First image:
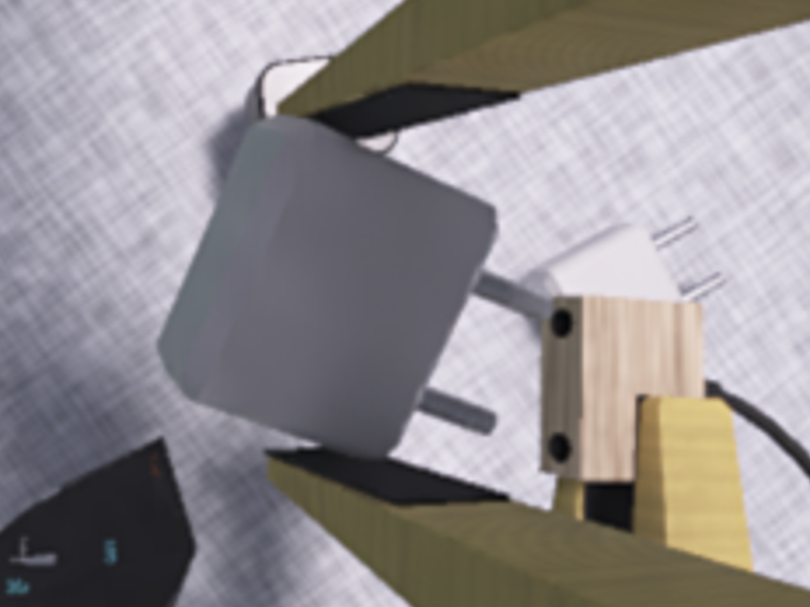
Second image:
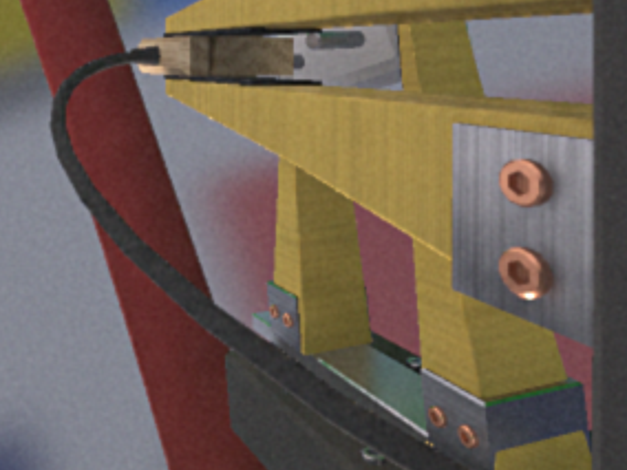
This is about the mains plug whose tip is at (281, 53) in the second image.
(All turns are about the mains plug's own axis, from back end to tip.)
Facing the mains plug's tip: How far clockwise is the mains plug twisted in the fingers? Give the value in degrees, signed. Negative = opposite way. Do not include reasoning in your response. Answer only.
-14
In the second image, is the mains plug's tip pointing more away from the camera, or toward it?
Toward
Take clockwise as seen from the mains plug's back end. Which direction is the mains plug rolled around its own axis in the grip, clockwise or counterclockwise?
Clockwise
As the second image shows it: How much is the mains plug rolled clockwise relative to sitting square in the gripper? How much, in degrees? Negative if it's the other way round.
-14
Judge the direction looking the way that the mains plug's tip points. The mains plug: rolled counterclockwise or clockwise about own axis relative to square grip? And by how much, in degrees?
Clockwise, 14°
